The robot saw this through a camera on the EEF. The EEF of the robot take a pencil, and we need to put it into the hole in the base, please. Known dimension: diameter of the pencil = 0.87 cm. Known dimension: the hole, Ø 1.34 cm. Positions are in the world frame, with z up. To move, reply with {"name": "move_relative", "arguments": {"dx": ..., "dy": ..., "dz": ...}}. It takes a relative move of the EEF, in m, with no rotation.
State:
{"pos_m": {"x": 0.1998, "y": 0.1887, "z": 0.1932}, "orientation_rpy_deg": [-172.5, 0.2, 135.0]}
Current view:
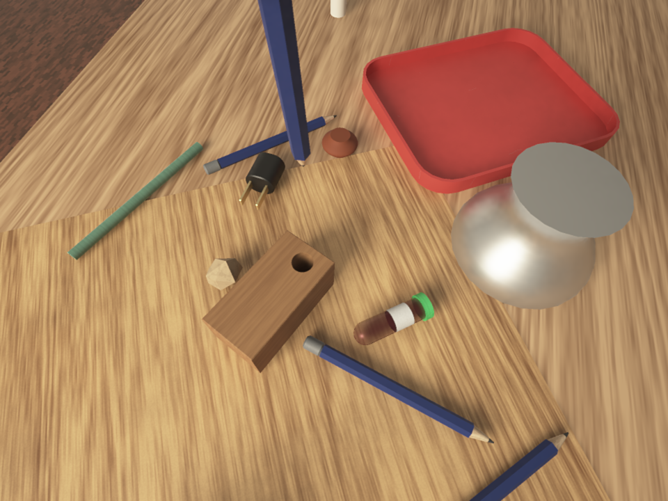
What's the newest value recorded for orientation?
[-172.5, 0.2, 135.0]
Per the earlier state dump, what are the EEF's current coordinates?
{"x": 0.1998, "y": 0.1887, "z": 0.1932}
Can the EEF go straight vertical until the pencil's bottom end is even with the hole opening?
{"name": "move_relative", "arguments": {"dx": 0.0000, "dy": 0.0000, "dz": -0.0658}}
